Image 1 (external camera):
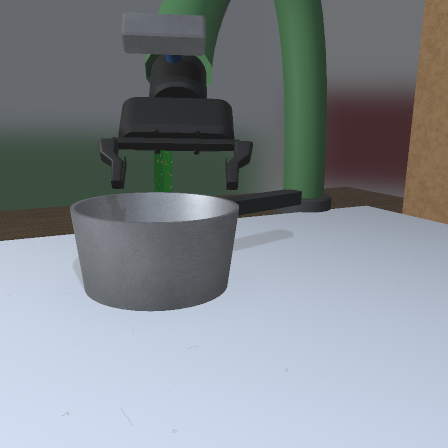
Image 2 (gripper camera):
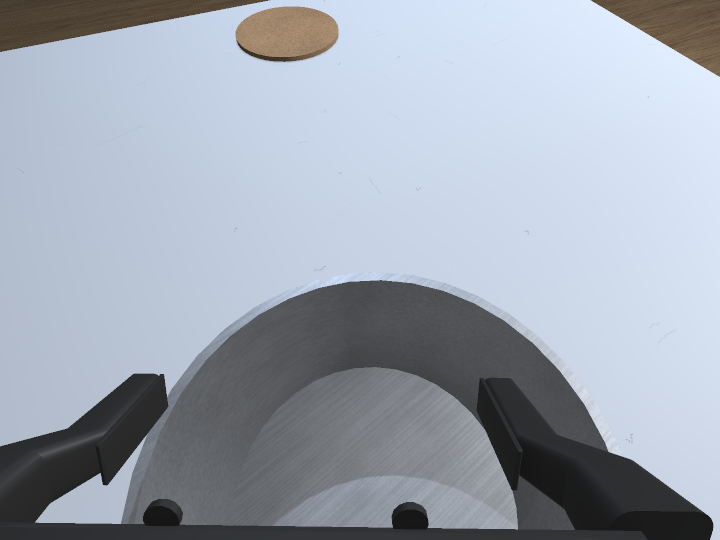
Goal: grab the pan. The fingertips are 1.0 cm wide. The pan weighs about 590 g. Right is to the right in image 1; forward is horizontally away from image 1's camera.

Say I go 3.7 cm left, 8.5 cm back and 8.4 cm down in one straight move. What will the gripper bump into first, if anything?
The pan
